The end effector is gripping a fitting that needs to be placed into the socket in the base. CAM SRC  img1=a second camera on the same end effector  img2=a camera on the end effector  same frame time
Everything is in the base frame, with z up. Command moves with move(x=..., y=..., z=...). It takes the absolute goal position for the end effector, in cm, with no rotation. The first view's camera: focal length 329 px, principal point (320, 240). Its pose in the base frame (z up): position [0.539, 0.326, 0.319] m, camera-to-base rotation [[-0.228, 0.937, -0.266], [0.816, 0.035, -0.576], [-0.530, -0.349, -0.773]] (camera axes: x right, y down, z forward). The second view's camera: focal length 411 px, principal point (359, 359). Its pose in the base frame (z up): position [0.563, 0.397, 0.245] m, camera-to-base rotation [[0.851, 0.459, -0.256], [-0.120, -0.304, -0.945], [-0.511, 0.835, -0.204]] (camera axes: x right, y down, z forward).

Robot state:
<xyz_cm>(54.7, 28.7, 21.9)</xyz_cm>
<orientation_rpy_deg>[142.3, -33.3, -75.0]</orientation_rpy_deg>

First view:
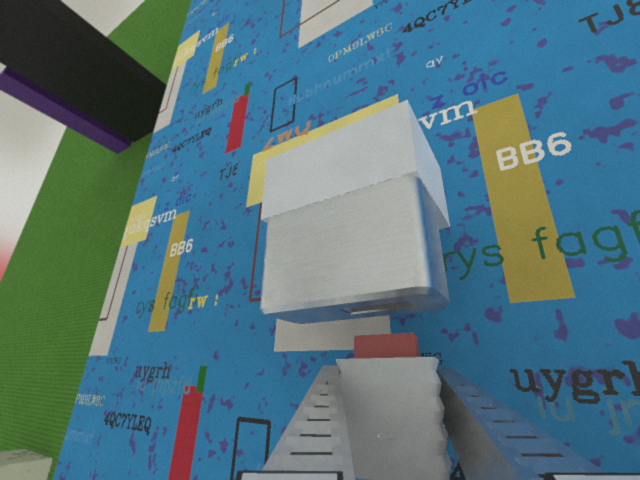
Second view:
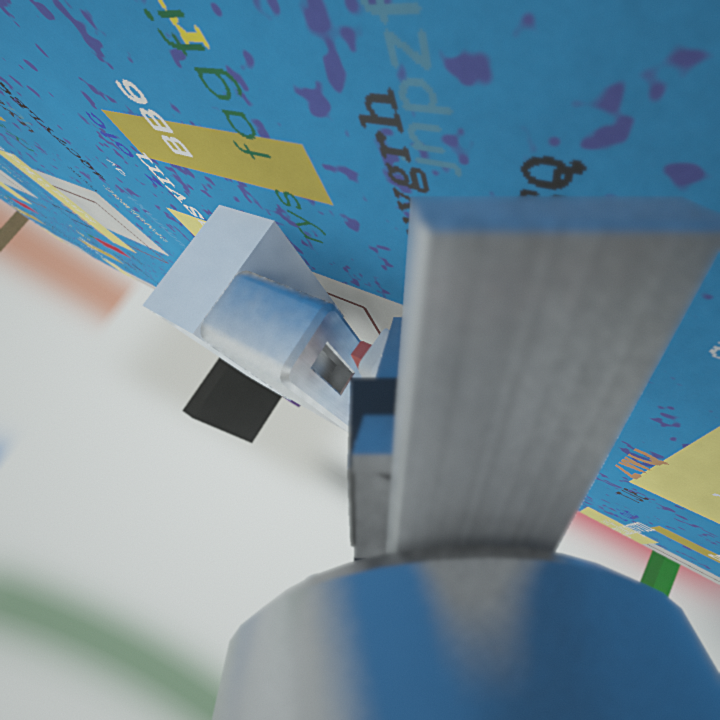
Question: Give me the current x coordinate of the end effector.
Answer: 54.7
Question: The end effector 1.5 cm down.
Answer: move(x=54.7, y=28.7, z=20.4)
